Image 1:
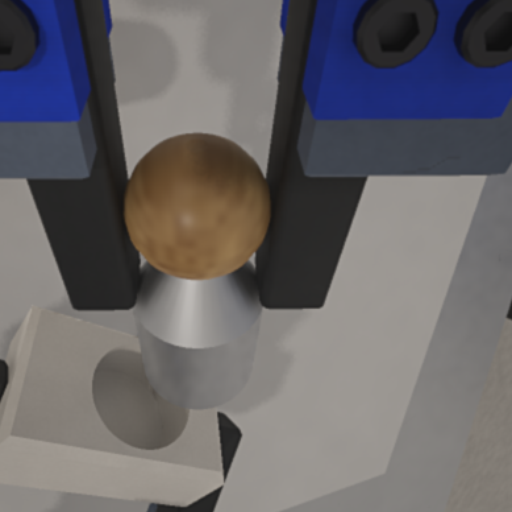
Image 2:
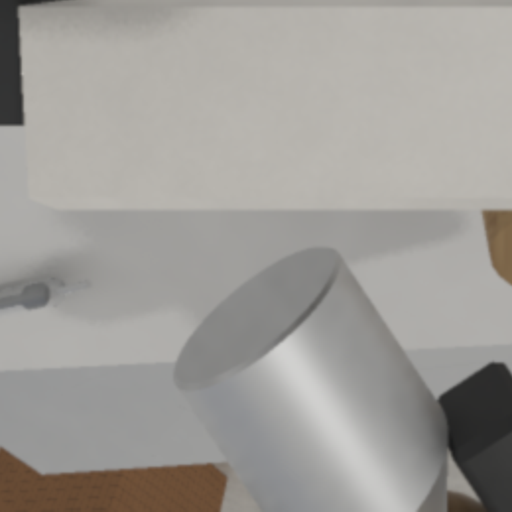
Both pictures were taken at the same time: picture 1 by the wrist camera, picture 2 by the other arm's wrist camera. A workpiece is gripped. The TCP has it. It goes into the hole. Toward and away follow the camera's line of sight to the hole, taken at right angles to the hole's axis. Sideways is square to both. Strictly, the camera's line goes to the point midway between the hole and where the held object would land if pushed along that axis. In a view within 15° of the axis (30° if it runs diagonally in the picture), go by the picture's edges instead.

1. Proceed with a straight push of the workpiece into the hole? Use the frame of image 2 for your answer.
No. Swing the workpiece's back end 33° to the left and 6° away from the viewer, pivoting on its leading end. Shift the workpiece 3.6 mm to the right and 0.8 mm toward the viewer. Then guide it straight in.
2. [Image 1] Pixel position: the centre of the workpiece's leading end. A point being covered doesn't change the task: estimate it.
(198, 356)
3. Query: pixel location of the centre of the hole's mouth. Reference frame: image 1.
(143, 393)
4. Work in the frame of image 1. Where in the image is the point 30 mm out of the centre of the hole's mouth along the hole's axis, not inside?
(217, 322)
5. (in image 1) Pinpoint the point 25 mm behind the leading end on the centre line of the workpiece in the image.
(197, 282)
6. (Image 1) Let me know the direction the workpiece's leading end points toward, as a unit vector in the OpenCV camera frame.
[0.01, 0.70, 0.72]
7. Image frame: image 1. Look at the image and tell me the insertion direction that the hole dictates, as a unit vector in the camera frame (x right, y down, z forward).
[-0.54, 0.64, 0.55]
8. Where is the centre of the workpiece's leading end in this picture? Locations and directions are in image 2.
(255, 308)
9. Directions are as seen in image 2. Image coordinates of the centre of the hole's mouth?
(286, 162)
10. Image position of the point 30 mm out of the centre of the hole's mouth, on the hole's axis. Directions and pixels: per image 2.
(287, 410)
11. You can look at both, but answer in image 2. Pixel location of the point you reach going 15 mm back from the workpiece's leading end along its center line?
(326, 412)
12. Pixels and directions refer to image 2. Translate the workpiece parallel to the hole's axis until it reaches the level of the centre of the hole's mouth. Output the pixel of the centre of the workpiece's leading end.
(254, 160)
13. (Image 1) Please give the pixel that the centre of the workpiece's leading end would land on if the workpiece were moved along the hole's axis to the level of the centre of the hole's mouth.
(157, 394)
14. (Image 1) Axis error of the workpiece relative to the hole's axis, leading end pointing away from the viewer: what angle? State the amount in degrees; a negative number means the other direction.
26
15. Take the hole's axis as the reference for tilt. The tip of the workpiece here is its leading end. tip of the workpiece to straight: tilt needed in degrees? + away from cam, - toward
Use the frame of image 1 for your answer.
-26°
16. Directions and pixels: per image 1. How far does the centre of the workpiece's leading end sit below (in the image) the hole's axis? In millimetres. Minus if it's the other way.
2.3
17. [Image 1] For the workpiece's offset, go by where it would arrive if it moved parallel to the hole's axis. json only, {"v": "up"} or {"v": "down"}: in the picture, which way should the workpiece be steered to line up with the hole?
{"v": "up"}
